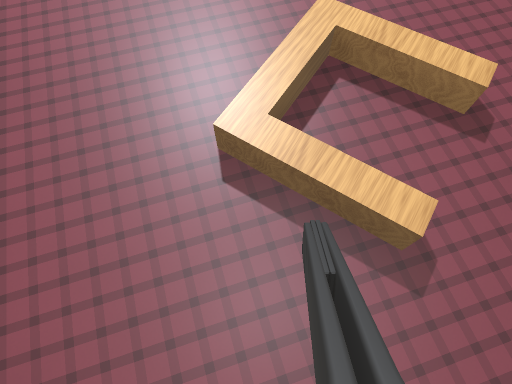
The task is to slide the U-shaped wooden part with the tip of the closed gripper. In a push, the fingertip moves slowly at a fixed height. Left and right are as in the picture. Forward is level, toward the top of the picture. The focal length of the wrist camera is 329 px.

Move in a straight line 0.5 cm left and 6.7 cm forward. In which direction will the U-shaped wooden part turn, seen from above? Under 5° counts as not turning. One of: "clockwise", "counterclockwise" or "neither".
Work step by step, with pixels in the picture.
The push goes from [313, 234] to [293, 101].
In the picture, it goes mostly up.
The center of mass is at [337, 97]. Projected to the push's height, it's at [338, 93].
The push's line passes left of the center of mass.
Pushing up, left of the center of mass, turns it clockwise.
Answer: clockwise

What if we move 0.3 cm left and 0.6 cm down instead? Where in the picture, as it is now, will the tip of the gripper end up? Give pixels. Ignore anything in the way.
[304, 238]

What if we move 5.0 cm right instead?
[441, 234]

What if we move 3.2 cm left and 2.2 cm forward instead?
[233, 183]

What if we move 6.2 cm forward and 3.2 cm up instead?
[314, 55]

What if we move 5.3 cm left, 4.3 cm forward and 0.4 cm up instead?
[186, 137]
